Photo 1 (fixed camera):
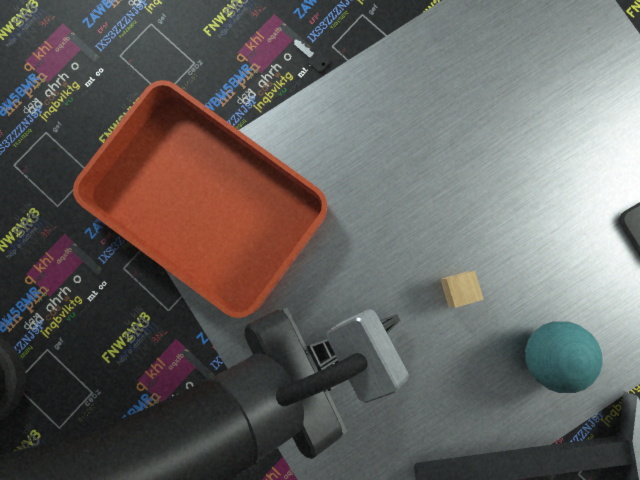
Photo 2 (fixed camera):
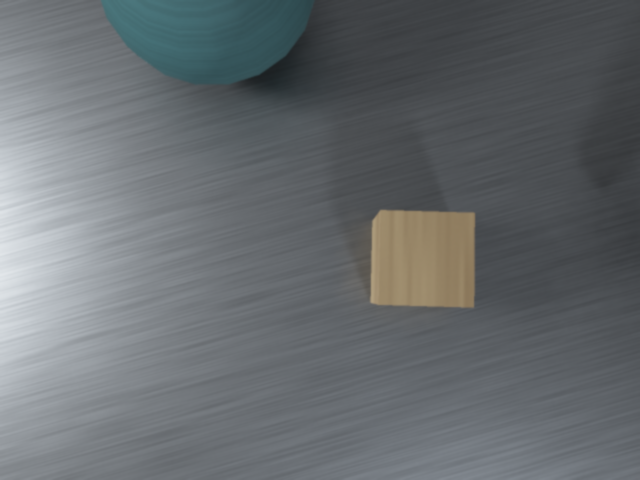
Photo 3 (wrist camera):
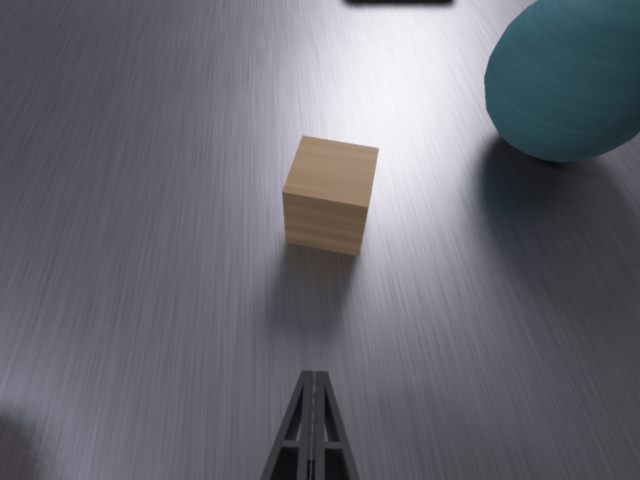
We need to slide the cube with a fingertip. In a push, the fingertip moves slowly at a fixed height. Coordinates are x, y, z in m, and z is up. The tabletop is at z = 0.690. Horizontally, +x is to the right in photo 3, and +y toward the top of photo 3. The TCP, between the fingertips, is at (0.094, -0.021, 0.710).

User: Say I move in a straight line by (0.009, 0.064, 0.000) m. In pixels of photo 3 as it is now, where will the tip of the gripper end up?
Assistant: (341, 201)

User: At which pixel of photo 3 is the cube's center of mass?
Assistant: (331, 196)

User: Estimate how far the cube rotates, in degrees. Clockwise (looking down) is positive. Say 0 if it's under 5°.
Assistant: -14

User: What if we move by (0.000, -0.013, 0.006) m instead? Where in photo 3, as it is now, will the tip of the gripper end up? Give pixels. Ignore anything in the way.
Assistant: (313, 432)

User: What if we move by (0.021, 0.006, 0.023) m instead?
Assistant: (407, 327)

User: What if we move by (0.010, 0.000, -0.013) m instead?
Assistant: (348, 399)

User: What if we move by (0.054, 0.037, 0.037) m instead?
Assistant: (539, 188)
